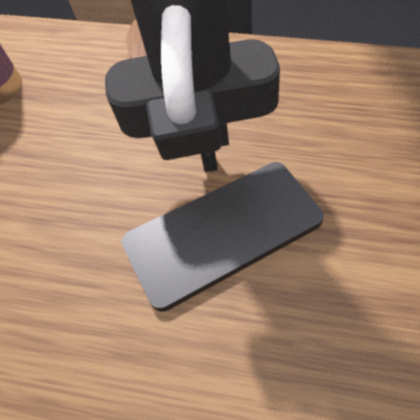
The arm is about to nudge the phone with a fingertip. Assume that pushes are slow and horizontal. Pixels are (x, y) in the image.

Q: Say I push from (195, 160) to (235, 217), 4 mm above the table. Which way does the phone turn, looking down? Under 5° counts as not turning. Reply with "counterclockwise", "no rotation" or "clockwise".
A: clockwise

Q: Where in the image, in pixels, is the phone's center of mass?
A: (224, 230)

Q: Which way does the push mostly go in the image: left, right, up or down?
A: down
